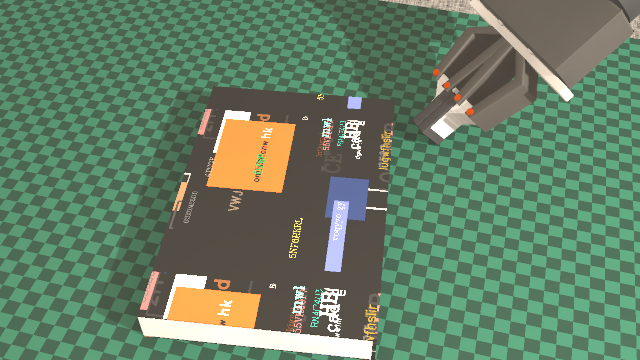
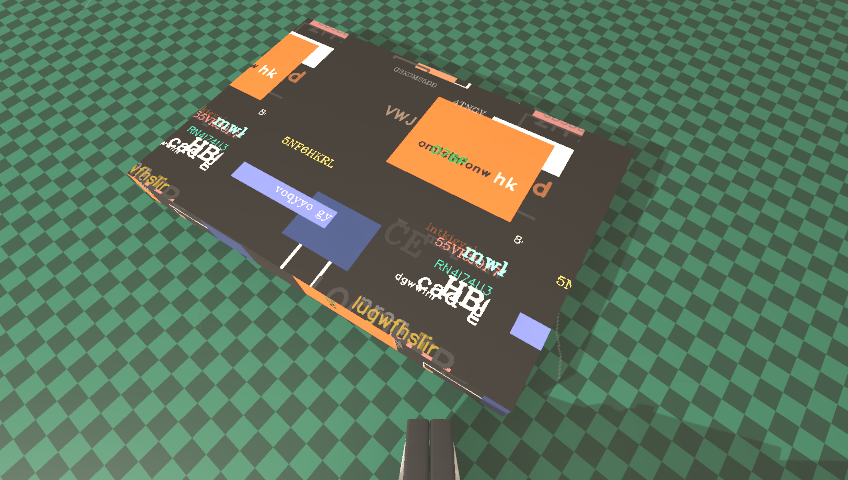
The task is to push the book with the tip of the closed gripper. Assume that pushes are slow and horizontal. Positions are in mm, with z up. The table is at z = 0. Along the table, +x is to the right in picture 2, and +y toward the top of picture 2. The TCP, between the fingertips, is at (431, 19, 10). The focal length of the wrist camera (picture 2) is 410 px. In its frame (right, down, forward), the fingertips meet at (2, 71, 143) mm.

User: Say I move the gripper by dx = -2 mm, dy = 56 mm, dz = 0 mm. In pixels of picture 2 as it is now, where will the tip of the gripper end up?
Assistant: (424, 290)

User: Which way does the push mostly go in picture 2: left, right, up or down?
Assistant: up

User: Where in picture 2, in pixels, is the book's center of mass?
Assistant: (385, 175)

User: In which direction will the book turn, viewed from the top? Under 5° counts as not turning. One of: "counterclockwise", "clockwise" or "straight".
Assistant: counterclockwise
